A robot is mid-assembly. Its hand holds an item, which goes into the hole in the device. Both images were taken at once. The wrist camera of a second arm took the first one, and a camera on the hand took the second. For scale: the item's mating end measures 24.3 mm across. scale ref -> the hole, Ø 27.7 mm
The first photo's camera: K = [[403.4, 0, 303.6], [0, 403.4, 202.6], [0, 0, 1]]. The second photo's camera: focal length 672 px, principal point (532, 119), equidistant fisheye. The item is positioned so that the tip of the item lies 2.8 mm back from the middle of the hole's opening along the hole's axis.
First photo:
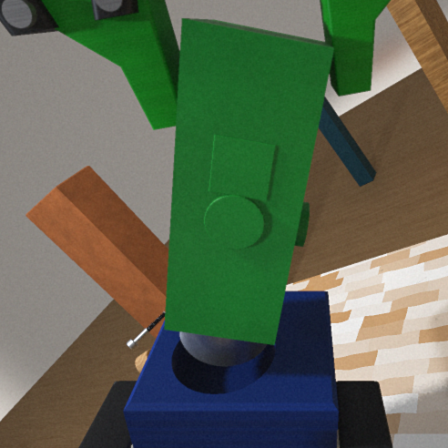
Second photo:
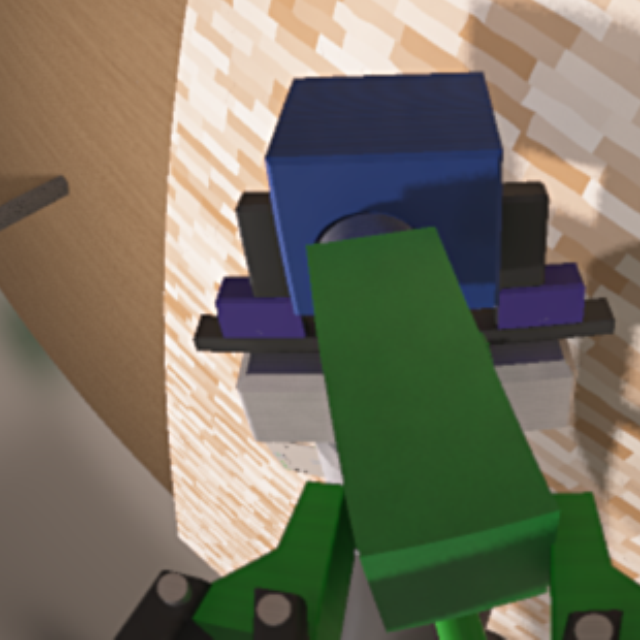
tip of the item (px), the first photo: (225, 333)
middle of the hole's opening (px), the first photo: (224, 350)
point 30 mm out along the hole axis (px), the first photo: (214, 256)
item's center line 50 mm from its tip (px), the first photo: (248, 163)
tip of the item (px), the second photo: (368, 257)
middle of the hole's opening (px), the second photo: (371, 261)
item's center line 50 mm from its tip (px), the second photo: (417, 434)
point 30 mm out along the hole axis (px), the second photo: (368, 359)
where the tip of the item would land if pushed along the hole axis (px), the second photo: (369, 249)
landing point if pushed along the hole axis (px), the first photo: (226, 341)
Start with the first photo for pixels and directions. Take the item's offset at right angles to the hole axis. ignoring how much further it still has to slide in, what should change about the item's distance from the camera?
make it closer
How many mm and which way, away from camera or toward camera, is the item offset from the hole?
3.5 mm away from the camera.
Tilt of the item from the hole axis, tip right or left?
left
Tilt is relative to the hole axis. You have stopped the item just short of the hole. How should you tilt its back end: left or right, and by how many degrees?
Left, 10°
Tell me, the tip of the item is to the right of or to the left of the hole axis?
right
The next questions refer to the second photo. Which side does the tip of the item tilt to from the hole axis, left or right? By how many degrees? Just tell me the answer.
left, 10°
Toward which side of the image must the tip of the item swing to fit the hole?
Right
